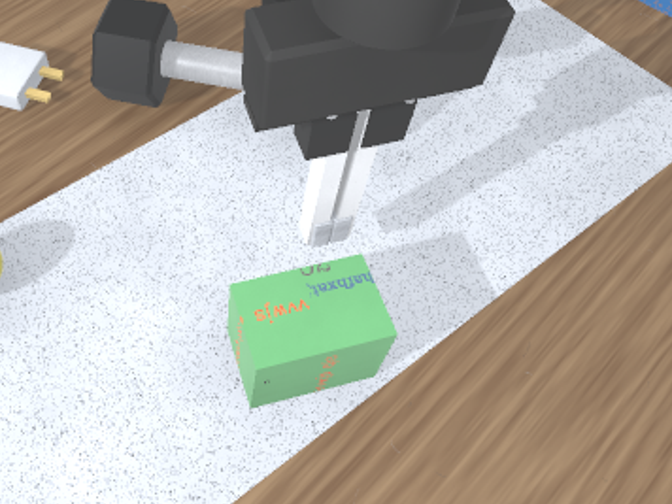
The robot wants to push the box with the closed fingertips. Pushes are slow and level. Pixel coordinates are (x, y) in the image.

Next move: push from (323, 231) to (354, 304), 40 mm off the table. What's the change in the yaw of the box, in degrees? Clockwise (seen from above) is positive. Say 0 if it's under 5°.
28
